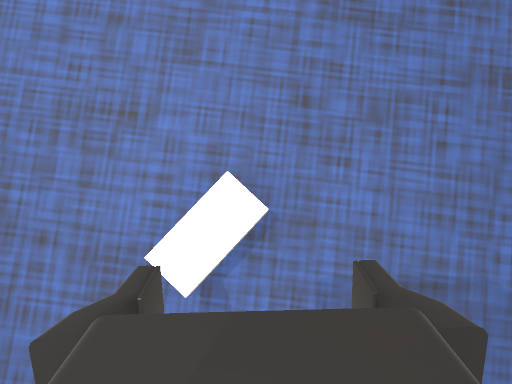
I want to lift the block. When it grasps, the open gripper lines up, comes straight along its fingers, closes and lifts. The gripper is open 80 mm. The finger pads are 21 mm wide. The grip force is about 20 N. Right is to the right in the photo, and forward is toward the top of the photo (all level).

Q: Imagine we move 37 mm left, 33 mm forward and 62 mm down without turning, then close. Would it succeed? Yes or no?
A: No

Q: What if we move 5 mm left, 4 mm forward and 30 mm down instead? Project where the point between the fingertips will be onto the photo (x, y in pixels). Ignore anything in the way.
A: (246, 270)
